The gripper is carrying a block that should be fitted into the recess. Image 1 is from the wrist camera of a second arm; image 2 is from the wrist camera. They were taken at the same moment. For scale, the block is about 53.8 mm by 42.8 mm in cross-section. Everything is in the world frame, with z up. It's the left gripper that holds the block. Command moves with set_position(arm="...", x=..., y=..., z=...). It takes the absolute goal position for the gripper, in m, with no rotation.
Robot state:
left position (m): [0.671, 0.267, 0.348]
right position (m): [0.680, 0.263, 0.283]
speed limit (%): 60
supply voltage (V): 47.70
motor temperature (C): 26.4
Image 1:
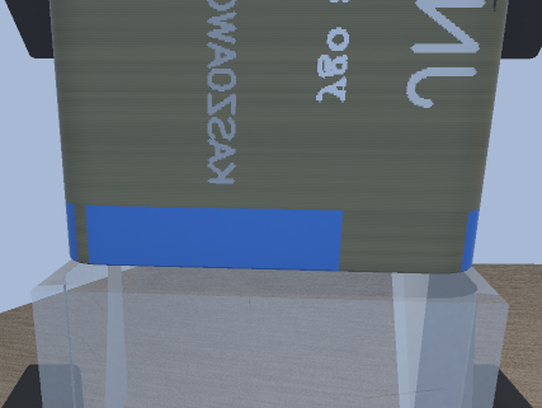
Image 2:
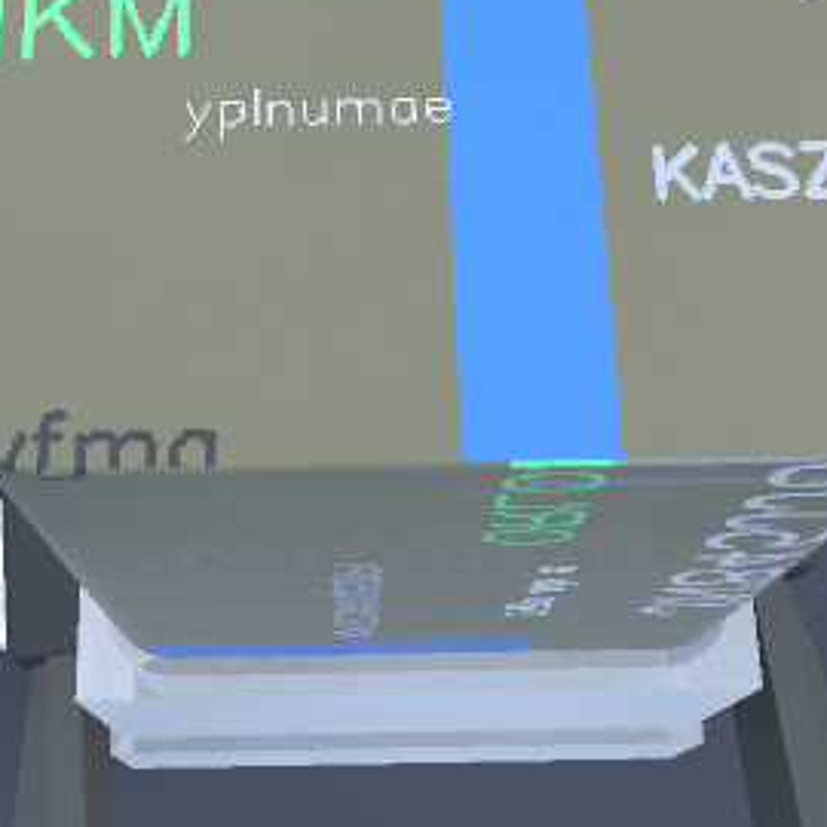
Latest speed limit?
60%
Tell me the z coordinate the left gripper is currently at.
0.348 m
